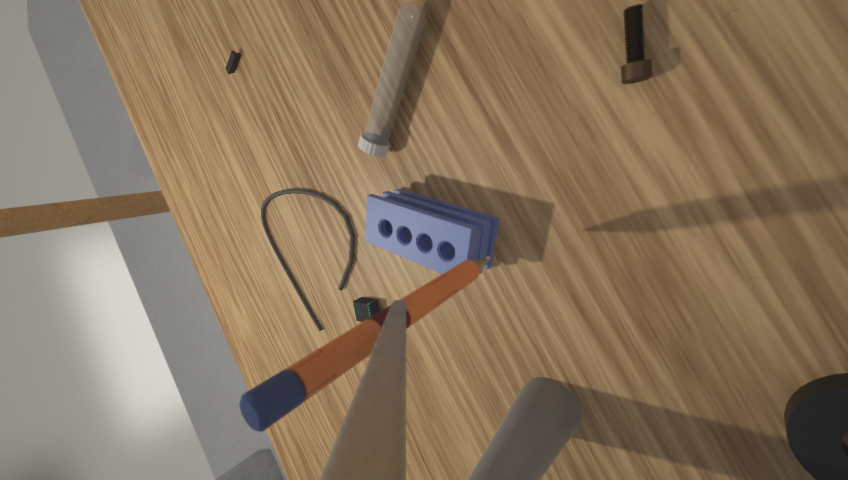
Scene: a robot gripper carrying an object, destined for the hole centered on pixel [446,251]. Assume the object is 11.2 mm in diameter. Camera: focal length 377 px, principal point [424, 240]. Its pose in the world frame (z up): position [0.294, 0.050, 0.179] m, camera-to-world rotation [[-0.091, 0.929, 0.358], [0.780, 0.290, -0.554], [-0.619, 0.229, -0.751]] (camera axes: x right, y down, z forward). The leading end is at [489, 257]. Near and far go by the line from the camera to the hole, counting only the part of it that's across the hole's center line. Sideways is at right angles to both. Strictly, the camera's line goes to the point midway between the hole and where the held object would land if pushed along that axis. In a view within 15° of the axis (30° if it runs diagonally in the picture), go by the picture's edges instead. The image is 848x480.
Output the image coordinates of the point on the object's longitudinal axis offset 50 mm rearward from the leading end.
[440, 289]
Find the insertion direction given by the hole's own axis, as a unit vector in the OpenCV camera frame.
[0.62, -0.23, 0.75]
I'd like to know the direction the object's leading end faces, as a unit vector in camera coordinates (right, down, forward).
[0.58, -0.26, 0.77]
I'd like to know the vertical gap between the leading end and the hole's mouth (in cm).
0.26 cm
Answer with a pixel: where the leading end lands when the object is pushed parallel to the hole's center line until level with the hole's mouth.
[491, 255]
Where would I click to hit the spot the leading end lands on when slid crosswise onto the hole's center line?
[443, 252]
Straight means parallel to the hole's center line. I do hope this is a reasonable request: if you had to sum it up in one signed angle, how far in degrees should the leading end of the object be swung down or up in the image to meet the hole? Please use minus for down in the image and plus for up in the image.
-2°
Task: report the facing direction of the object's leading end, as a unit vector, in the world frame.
[-0.01, -0.05, -1.00]
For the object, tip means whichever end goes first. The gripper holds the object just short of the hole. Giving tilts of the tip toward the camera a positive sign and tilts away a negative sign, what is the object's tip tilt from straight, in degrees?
-2°
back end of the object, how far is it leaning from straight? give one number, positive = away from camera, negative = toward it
-2°
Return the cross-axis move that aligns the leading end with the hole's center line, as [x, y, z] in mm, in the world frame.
[7.5, -30.6, 0.0]
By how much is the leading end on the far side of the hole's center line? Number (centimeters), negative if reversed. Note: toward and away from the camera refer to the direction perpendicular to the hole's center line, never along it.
-2.83
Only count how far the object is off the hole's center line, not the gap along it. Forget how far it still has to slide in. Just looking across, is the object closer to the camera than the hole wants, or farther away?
closer
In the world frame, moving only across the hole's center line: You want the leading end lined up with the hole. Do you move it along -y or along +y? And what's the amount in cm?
-y, 3.06 cm
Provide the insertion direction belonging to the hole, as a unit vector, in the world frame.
[0.00, 0.00, -1.00]
